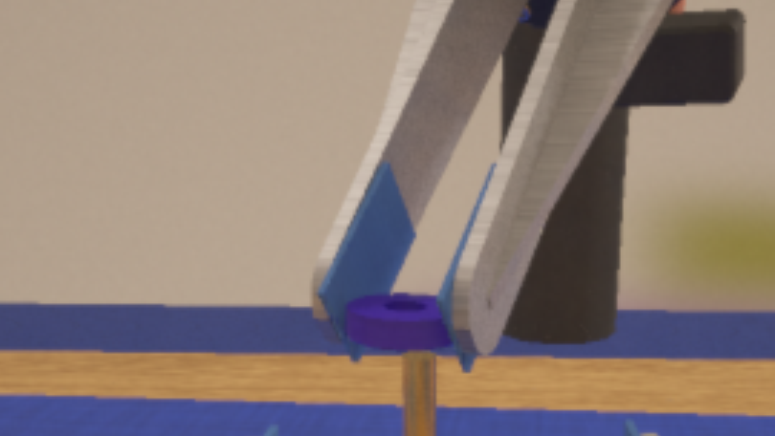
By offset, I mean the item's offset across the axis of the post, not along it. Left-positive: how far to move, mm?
-2.3 mm
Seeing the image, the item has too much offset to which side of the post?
The left
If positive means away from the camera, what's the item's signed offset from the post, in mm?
-7.2 mm
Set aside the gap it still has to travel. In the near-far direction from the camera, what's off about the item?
It's too near the camera.
